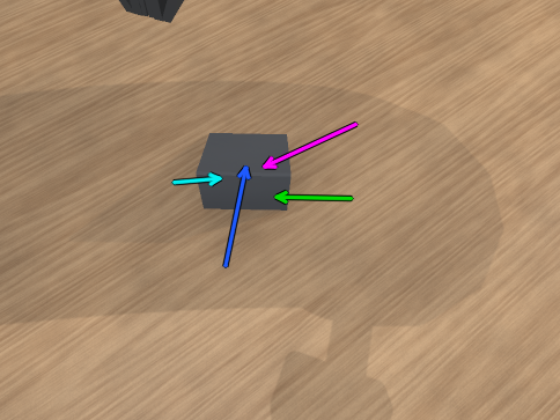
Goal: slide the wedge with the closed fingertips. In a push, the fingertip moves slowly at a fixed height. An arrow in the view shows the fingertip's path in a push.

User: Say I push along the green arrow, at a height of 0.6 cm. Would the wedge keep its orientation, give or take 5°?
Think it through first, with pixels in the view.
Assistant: The push goes from (351, 198) to (276, 197).
In the view, it goes mostly left.
The center of mass is at (246, 170). Projected to the push's height, it's at (246, 177).
The push's line passes below the center of mass.
Pushing left, below the center of mass, turns it clockwise.
Answer: No.
